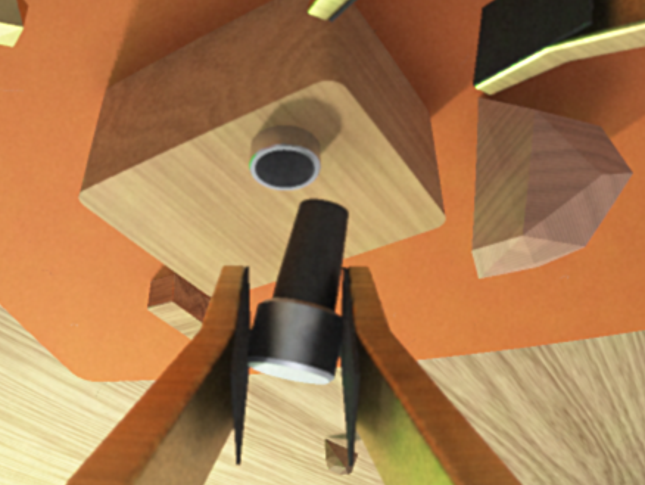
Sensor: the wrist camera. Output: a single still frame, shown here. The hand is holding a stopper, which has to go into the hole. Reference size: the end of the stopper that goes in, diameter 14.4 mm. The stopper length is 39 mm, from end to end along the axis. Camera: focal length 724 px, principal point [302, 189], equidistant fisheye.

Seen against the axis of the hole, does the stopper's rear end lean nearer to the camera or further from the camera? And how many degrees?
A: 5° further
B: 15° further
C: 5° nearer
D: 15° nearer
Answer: B

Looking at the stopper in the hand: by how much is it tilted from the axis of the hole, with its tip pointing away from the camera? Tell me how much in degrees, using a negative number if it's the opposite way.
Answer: -15

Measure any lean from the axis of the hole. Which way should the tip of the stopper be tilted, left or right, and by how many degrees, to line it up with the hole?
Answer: Left, 12 degrees

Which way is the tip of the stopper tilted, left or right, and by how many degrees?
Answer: Right, 12 degrees

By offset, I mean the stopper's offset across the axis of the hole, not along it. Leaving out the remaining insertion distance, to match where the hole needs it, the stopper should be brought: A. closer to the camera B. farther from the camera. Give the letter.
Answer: A

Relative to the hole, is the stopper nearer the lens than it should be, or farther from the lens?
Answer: Farther

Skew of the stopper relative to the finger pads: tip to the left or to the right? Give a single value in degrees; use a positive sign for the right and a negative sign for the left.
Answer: 12
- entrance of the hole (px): [284, 169]
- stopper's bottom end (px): [324, 209]
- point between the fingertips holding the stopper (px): [295, 309]
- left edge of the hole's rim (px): [254, 169]
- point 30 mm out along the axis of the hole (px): [282, 275]
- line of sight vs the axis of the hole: 50°
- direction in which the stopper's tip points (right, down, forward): [0.21, -0.90, 0.38]
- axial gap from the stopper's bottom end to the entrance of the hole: 10.9 mm
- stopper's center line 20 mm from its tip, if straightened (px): [325, 282]
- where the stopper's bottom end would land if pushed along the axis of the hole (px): [323, 173]
